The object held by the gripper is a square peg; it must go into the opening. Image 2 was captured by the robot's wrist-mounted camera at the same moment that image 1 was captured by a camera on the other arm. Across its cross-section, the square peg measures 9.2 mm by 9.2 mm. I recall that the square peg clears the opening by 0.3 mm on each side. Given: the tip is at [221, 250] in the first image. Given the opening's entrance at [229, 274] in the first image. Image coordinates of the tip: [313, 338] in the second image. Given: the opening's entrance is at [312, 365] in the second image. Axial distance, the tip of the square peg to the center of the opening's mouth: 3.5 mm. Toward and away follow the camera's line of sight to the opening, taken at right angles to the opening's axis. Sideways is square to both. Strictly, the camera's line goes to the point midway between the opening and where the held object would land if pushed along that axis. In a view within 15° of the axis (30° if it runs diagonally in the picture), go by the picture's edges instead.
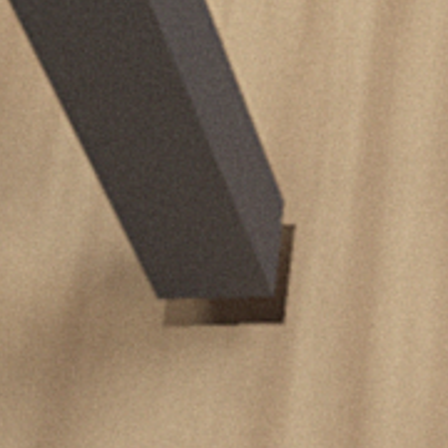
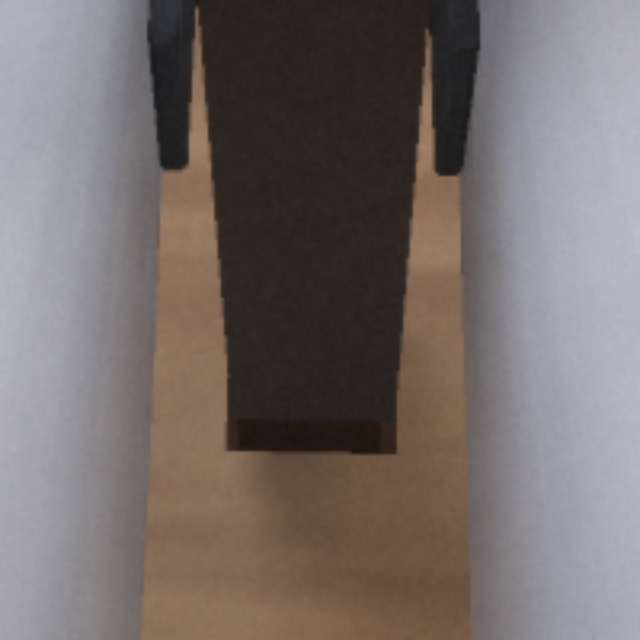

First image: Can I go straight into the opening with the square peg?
Yes. It's lined up and straight, so push it straight in.
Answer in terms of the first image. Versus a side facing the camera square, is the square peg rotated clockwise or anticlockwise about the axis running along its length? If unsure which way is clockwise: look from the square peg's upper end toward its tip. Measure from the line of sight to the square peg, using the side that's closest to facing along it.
clockwise
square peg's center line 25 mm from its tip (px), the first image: [130, 43]
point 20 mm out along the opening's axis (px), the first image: [164, 121]
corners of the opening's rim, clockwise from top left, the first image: [176, 226], [296, 223], [284, 324], [161, 327]
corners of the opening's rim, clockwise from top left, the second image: [231, 281], [394, 284], [397, 454], [225, 451]
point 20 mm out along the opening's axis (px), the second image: [315, 217]
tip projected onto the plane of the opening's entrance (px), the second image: [313, 361]
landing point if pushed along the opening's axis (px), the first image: [232, 275]
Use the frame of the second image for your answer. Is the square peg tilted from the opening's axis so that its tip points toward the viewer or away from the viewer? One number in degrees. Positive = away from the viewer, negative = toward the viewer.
0.9
